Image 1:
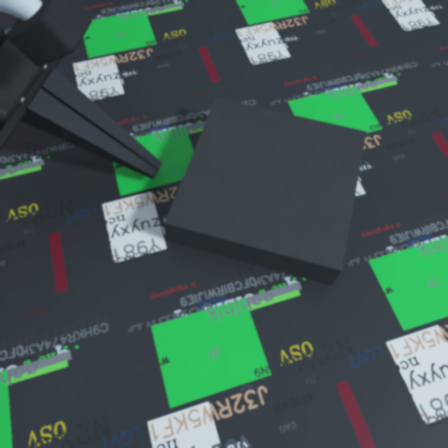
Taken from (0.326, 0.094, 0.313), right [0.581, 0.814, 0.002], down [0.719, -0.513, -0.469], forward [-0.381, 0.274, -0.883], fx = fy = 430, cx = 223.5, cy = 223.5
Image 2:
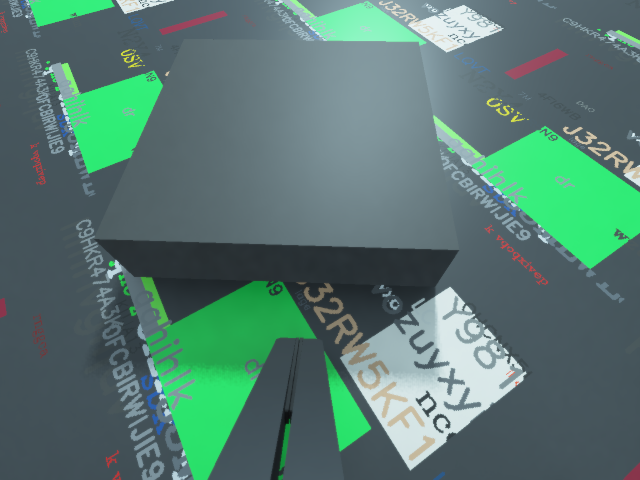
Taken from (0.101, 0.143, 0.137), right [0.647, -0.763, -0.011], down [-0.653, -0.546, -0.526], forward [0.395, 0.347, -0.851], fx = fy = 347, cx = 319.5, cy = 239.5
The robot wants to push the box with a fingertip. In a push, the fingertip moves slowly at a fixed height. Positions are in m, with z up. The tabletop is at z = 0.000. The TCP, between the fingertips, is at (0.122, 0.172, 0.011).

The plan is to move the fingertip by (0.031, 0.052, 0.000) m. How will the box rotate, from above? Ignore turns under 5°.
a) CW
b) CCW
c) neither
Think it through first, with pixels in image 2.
The push goes from (299, 343) to (260, 214).
In image 2, it goes mostly up.
The center of mass is at (292, 145). Projected to the push's height, it's at (293, 153).
The push's line passes left of the center of mass.
Pushing up, left of the center of mass, turns it clockwise.
Answer: a

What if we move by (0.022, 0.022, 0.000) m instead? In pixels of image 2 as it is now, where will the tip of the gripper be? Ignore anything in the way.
(296, 267)

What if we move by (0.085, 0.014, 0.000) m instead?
(398, 185)

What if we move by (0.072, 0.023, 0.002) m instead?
(366, 189)

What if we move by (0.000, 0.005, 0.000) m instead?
(289, 333)

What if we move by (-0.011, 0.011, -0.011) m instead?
(261, 354)
